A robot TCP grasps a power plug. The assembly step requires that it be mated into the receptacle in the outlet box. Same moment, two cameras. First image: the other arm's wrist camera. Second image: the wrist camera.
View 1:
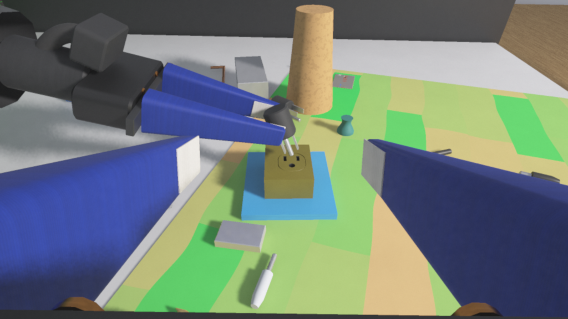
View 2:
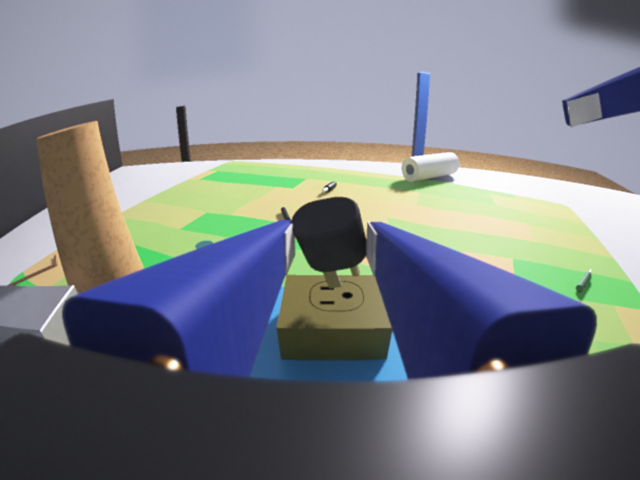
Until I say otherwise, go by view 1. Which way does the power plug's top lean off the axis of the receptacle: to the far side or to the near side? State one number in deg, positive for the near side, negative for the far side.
-14

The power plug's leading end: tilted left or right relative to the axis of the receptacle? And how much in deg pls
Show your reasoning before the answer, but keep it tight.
Leading end at (291, 152)
30 mm back along its center line: (280, 123)
If it were straight, that would be at (292, 125)
The difference has a component of 12.1 px left
At about 1.12 px/mm, that's 12.1 / 1.12 = 10.8 mm
Its top leans asin(10.8 / 30) = 21° that way, so its leading end points right
Answer: right, 21°

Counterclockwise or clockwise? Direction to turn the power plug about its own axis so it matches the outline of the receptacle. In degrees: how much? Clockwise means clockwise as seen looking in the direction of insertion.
counterclockwise, 1°

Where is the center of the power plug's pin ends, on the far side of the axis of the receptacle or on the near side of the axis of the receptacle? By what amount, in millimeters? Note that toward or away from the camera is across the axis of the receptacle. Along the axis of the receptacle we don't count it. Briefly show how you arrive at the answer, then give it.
View 1: leading end at (291, 152), receptacle at (291, 161)
View 2: leading end at (344, 275), receptacle at (336, 295)
Let g be the gap along the axis, d the offset away from view 1's camera, and s the offset to the right in view 1
s ≈ -0.3 mm
In view 1 it looks 8.3 mm out along the axis: 0.8 g + 0.61 d = 8.3
In view 2 it looks 4.1 mm across the axis (right is positive): -1.0 d + 0.02 s = 4.1
Solving: g = 13.5 mm, d = -4.1 mm
Answer: near side, 4.1 mm
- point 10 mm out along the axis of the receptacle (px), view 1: (291, 153)
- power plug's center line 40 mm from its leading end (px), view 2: (326, 222)
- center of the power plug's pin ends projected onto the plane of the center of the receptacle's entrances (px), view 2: (344, 295)
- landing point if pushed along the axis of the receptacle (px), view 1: (291, 164)
